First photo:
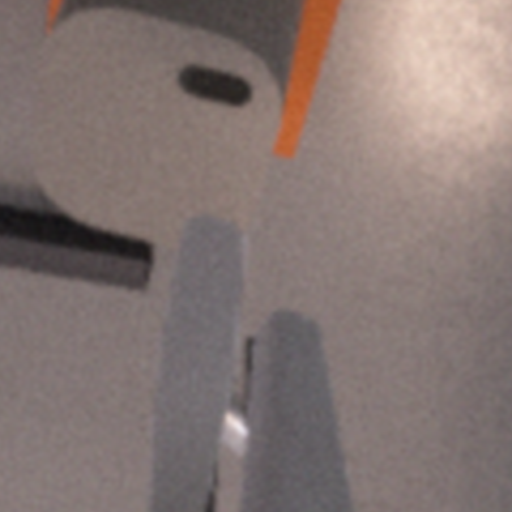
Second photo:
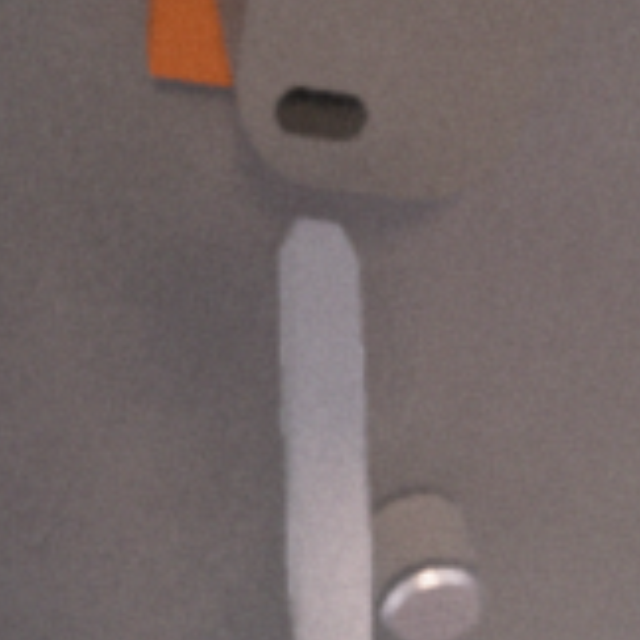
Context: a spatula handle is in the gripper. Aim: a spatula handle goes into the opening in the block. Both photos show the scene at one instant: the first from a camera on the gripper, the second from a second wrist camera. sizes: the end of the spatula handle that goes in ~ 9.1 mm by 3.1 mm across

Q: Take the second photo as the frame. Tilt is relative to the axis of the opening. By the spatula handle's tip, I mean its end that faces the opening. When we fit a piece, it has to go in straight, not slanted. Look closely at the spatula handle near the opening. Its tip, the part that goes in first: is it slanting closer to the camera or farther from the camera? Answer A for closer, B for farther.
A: A
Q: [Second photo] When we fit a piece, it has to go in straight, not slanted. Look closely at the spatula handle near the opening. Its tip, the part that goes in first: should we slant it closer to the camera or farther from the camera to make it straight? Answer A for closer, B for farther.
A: B
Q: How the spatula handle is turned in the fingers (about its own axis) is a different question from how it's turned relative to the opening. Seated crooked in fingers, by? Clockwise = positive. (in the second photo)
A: -12°
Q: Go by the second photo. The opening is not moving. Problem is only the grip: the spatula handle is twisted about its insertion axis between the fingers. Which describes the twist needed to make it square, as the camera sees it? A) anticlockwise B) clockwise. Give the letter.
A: B
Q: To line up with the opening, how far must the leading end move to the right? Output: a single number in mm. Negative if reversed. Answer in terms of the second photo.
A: 3.8
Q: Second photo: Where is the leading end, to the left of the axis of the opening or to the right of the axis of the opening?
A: Left
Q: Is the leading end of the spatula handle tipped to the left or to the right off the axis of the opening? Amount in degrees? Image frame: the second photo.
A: Right, 11°
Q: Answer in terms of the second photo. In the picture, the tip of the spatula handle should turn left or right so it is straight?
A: left
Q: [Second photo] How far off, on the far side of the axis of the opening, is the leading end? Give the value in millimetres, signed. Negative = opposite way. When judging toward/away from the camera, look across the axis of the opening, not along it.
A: -3.2
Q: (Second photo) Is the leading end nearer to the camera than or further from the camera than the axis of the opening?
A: Nearer
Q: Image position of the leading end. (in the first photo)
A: (216, 224)
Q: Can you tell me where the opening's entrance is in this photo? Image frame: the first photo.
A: (215, 86)
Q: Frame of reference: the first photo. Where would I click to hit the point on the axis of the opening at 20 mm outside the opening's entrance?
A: (192, 174)
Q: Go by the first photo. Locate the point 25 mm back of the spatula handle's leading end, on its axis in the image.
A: (205, 300)
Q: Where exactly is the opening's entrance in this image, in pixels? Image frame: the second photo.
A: (321, 114)
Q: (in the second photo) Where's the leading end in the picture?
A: (317, 227)
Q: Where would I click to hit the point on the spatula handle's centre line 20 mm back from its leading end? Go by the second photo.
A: (323, 392)
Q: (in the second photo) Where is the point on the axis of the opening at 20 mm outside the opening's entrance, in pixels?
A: (347, 204)
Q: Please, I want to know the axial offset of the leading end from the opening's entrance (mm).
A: 27.4 mm
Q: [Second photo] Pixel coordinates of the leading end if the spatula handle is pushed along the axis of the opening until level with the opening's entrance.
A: (284, 100)
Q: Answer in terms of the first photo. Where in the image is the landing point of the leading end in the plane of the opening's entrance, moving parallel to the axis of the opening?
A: (244, 100)
